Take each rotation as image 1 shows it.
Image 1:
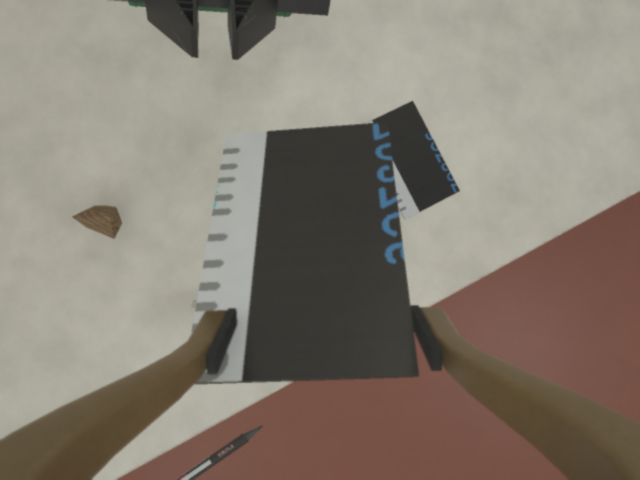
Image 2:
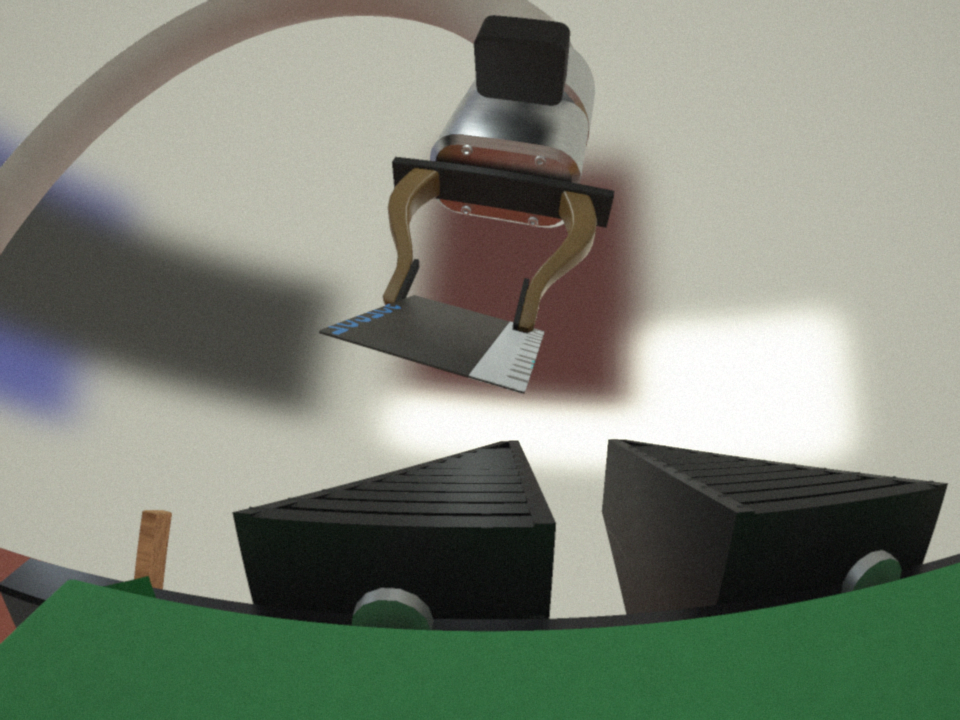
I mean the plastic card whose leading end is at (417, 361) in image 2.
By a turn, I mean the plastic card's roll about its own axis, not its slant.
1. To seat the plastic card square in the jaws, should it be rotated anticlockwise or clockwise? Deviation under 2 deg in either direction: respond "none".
Clockwise
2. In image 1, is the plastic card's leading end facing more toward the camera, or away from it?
Away
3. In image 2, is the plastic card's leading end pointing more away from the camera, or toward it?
Toward
